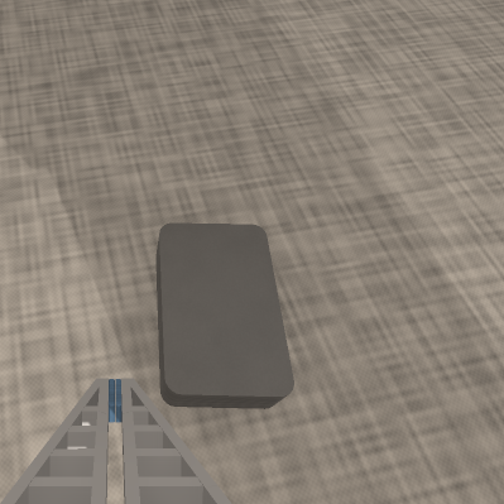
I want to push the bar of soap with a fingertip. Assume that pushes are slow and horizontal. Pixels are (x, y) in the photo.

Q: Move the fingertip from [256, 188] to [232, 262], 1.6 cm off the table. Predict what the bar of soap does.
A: It slides along with almost no turn.
